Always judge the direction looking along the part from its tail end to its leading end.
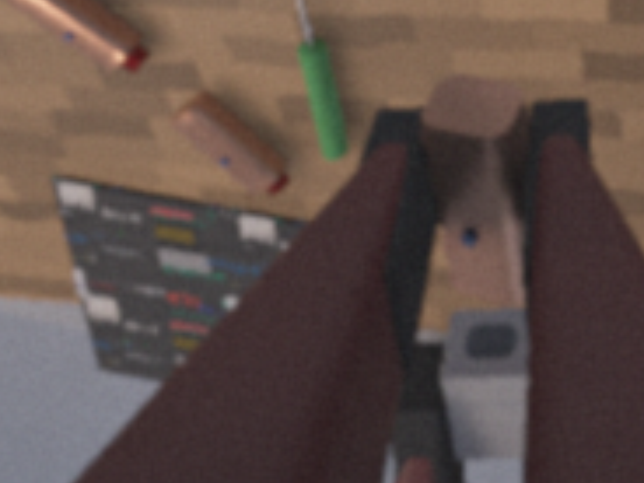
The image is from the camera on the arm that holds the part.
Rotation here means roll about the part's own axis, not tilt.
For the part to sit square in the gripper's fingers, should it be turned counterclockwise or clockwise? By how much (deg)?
counterclockwise, 18°

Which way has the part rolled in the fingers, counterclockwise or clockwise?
clockwise
